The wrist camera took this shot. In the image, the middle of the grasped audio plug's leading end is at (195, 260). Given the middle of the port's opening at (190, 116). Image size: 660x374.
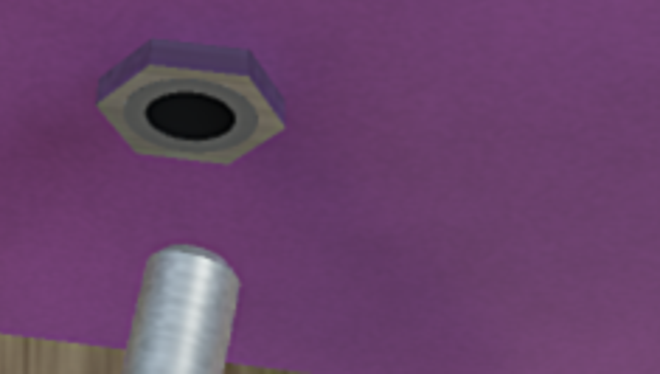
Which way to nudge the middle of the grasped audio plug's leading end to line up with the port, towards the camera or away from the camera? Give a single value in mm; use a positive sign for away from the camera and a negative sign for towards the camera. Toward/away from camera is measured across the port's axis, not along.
3.2

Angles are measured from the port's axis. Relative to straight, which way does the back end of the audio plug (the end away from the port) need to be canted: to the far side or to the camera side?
Camera side

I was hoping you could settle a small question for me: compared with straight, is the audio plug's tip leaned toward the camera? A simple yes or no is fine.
Yes

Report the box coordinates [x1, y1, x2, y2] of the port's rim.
[144, 91, 236, 140]

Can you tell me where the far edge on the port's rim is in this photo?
(189, 140)

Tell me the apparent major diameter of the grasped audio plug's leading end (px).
66 px

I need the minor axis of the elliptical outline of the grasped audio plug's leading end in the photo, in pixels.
26 px

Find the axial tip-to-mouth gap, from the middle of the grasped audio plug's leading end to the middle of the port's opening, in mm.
13.0 mm

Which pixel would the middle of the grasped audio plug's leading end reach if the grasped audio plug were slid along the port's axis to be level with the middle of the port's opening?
(203, 93)

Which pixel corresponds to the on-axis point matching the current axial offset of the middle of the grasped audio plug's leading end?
(181, 281)
